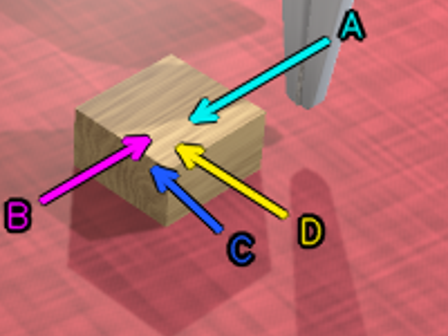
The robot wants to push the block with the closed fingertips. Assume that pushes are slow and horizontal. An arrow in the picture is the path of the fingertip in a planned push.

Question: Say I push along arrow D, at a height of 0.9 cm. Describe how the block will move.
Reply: It slides along with almost no turn.
